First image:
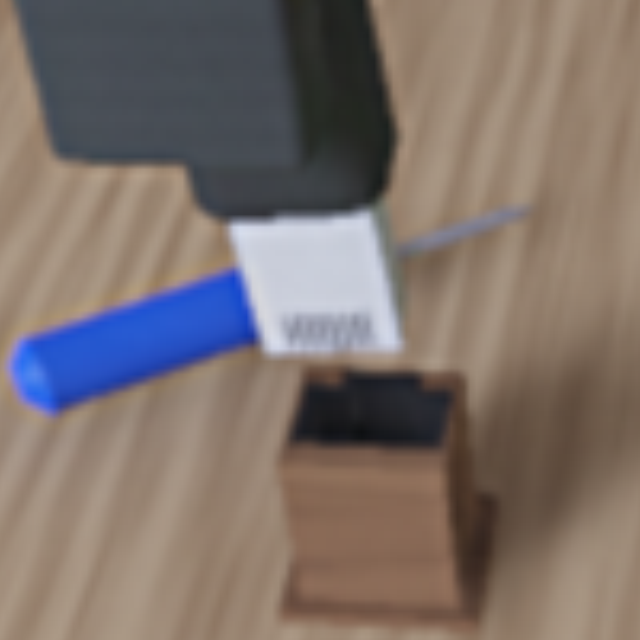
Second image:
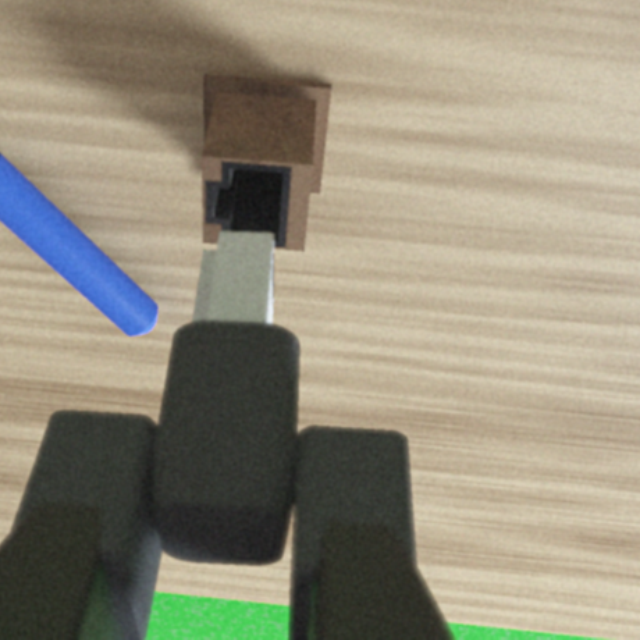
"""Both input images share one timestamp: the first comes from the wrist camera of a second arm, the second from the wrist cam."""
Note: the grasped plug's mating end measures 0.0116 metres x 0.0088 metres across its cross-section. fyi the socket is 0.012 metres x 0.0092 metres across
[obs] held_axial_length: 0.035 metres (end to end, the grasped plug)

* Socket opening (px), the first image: (372, 416)
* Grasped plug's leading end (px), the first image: (339, 329)
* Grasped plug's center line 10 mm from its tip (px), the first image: (313, 228)
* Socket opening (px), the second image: (255, 206)
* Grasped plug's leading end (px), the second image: (247, 262)
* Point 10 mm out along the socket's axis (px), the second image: (247, 256)
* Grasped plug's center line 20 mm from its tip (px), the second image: (234, 399)
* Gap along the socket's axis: 9.2 mm
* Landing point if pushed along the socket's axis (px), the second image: (254, 216)
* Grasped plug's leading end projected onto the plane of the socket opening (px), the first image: (352, 415)

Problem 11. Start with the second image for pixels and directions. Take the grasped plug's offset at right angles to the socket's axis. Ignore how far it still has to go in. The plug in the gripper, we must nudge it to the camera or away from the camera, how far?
To the camera, 1.9 mm.

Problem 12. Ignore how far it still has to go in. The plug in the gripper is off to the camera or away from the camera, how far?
Away from the camera, 1.9 mm.

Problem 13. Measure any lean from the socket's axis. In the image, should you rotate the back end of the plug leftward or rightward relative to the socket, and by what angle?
Leftward, 1.8°

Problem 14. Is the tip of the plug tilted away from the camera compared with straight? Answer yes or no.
no

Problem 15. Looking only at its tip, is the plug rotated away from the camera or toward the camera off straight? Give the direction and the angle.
Toward the camera, 4.8°

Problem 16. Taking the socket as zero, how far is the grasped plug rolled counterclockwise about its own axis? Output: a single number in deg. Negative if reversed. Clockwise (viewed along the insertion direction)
2.4

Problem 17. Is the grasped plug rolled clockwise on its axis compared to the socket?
No
